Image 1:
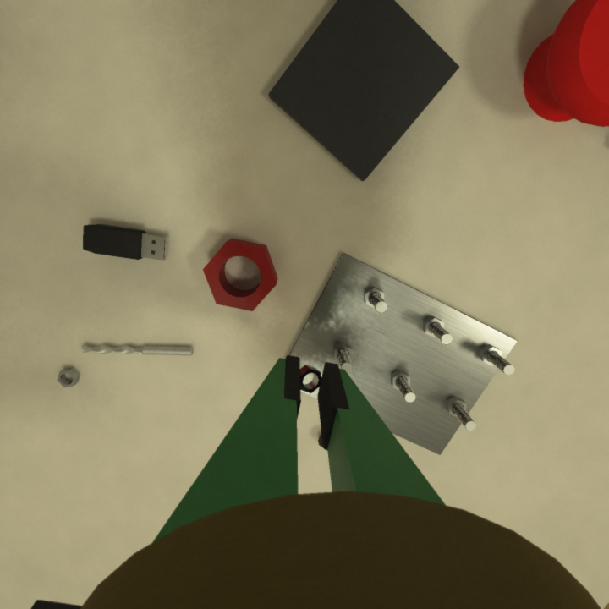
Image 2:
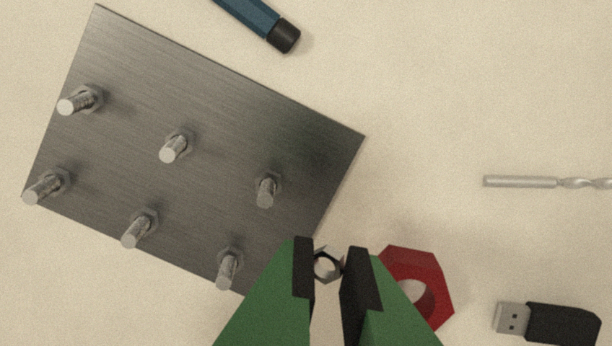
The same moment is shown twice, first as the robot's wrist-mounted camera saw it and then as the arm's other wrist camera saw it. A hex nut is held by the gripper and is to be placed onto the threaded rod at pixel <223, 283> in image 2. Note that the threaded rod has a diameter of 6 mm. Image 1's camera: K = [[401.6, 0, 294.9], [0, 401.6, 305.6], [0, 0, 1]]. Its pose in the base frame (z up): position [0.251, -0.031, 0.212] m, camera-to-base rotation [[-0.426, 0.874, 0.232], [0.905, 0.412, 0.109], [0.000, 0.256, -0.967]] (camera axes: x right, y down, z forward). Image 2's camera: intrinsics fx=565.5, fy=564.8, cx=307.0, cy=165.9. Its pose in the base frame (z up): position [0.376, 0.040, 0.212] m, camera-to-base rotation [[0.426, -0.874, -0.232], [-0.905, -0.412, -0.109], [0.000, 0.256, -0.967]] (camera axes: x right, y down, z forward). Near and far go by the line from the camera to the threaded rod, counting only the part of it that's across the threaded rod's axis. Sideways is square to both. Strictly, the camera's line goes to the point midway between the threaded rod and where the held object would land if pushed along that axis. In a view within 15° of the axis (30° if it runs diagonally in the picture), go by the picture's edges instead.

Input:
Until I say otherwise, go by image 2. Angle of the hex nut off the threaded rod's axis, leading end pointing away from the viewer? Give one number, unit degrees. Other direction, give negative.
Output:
-6
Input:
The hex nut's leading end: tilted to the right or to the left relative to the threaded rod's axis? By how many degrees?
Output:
Right, 20°
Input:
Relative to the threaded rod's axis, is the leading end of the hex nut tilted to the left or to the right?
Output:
Right
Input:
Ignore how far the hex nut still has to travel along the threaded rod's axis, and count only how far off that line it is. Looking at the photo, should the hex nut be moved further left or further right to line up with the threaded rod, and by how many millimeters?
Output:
Further left, 33.4 mm
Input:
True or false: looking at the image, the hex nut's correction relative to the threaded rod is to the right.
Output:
False
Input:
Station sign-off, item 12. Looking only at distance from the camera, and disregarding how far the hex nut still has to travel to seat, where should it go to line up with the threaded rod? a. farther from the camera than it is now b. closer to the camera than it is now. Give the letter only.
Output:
a
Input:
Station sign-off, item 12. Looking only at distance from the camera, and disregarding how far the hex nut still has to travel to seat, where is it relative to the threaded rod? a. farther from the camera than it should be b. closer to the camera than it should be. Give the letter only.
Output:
b
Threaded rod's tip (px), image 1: [381, 307]
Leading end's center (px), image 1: [306, 376]
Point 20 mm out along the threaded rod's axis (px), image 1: [391, 319]
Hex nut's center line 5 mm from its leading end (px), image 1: [310, 380]
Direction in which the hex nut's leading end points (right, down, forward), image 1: [-0.35, -0.20, 0.91]
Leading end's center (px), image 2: [329, 260]
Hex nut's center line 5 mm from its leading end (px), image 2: [323, 267]
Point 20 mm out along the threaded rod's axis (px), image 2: [214, 311]
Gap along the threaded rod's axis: 29.7 mm
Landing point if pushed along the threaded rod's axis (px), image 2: [326, 225]
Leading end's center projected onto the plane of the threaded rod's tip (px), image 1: [304, 351]
